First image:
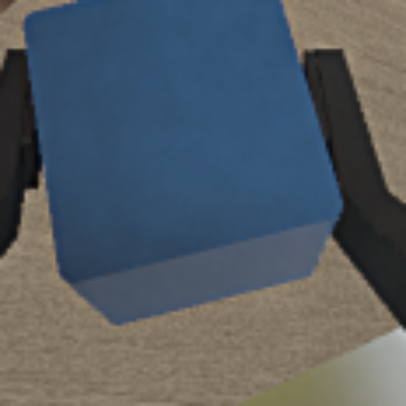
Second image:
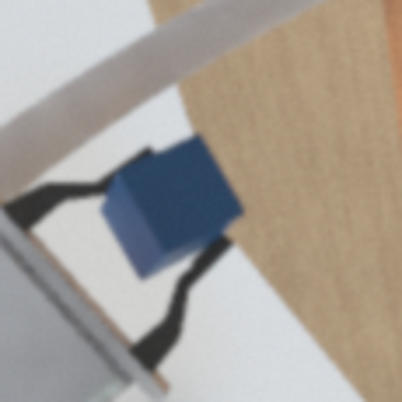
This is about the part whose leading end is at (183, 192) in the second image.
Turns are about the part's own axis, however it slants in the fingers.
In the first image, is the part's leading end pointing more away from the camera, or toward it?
away

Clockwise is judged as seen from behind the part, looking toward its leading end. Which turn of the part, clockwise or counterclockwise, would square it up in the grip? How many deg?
clockwise, 12.5°
